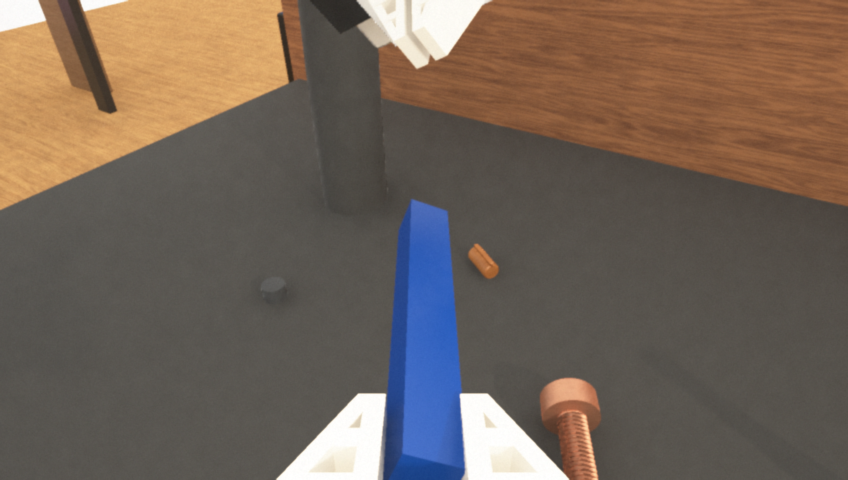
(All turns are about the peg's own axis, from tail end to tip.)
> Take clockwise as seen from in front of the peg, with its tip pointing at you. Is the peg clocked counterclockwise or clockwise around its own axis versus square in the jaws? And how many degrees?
20.6° counterclockwise

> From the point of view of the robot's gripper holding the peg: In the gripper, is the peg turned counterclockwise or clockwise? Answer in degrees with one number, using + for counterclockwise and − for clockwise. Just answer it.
-20.6
